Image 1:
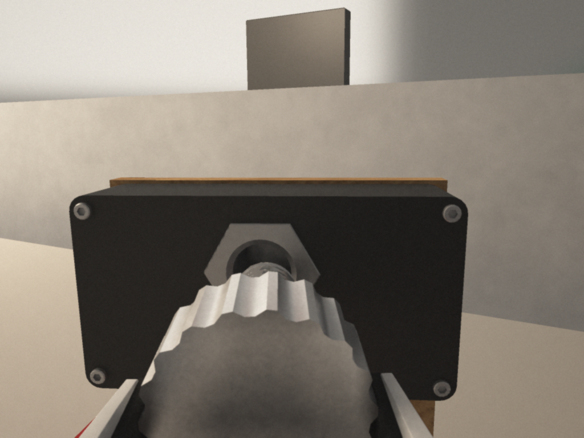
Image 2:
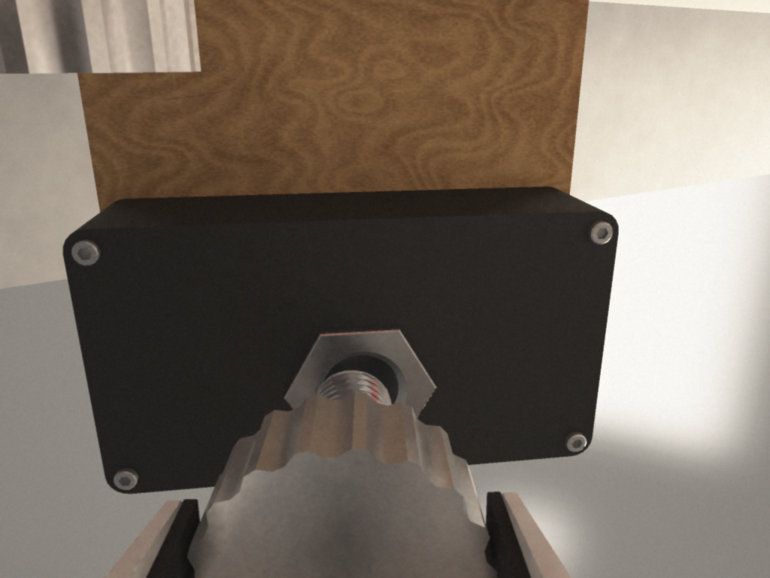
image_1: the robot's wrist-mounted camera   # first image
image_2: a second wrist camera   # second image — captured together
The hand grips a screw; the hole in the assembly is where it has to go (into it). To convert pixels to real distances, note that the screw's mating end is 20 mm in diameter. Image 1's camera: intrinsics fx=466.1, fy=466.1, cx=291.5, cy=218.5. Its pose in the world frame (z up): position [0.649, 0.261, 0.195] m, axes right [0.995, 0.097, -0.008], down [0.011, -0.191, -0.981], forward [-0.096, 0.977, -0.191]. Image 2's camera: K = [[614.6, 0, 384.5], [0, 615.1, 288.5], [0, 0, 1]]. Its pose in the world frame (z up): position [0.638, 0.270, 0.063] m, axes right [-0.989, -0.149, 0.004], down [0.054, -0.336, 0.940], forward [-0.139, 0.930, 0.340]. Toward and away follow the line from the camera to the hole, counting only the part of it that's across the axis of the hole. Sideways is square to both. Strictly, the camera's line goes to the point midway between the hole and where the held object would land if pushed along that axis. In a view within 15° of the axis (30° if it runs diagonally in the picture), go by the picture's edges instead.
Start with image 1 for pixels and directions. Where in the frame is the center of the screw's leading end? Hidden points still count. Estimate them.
(266, 289)

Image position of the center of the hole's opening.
(261, 274)

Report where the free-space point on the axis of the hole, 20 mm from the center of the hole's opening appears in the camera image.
(251, 294)

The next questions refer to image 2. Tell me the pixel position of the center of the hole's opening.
(361, 393)

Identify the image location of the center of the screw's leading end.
(352, 404)

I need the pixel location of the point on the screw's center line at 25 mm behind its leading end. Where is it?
(349, 456)

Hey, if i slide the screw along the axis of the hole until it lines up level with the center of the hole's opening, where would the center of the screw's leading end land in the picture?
(349, 387)

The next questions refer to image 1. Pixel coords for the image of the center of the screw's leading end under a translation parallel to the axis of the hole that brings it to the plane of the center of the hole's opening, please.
(270, 280)

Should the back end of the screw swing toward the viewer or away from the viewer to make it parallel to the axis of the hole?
Toward

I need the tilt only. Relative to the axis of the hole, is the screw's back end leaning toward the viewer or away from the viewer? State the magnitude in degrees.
2 degrees away

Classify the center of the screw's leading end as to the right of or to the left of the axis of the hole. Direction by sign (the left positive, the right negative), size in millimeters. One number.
-3.8

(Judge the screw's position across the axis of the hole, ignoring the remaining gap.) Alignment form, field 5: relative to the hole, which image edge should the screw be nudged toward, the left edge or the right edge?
Left edge

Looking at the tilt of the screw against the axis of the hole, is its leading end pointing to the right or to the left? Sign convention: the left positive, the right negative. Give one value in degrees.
7

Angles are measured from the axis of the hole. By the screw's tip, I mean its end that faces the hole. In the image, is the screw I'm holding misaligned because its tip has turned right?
No

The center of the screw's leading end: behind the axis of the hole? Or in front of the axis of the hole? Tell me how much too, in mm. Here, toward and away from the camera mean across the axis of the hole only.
0.8 mm behind

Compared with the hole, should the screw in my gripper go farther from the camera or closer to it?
It should go closer to the camera.

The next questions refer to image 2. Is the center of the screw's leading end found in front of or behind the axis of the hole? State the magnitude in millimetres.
2.6 mm in front

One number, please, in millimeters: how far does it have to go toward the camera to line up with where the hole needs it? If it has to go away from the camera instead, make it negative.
-2.6 mm
